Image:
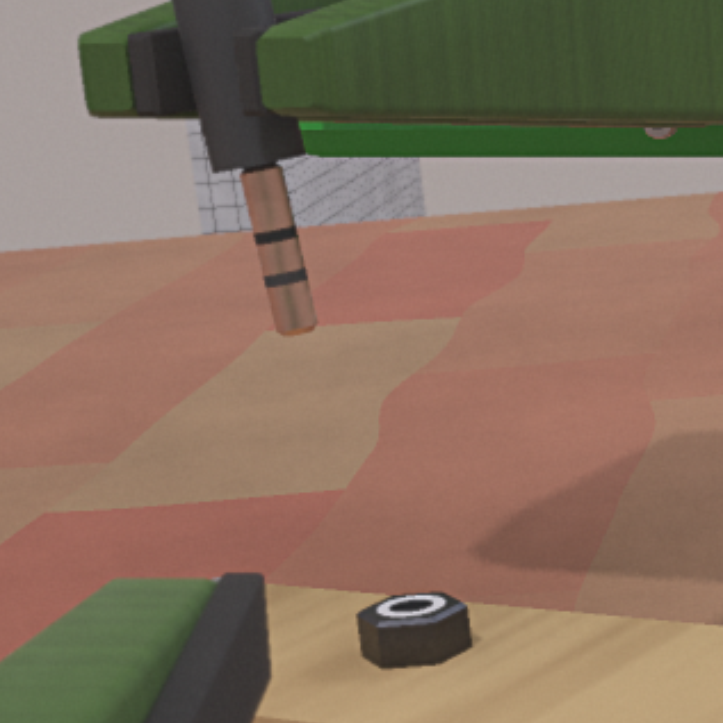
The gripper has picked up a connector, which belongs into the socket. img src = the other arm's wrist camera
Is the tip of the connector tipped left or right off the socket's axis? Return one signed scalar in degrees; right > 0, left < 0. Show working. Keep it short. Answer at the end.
Tip at [298, 333]
20 mm back along its center line: [242, 90]
If it were straight, that would be at [264, 87]
The difference has a component of 22.9 px left
At about 12.65 px/mm, that's 22.9 / 12.65 = 1.8 mm
Its top leans asin(1.8 / 20) = 5° that way, so its tip points right
Final answer: +5

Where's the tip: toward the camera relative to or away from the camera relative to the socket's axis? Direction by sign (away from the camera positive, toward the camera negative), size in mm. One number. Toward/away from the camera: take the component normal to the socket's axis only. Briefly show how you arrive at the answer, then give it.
Tip at [298, 333], socket at [411, 606]
Gap along the axis ≈ 27.0 mm
Pushed straight in, it lands at [341, 644]
Its miss has a component of 28.7 px toward the camera
Scale that way ≈ 3.23 px/mm
Offset = 28.7 / 3.23 = 8.9 mm
Final answer: -8.9

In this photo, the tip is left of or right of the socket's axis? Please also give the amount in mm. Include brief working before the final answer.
Tip at [298, 333], socket at [411, 606]
Gap along the axis ≈ 27.0 mm
Pushed straight in, it lands at [341, 644]
Its miss has a component of 74.1 px left
Scale that way ≈ 11.54 px/mm
Offset = 74.1 / 11.54 = 6.4 mm
Final answer: Left, 6.4 mm
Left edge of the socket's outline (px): [388, 609]
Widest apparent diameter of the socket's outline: 46 px
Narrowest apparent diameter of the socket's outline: 13 px
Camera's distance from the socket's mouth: 20.9 cm
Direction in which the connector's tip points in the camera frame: [0.19, 0.96, 0.22]
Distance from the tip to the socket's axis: 11.0 mm
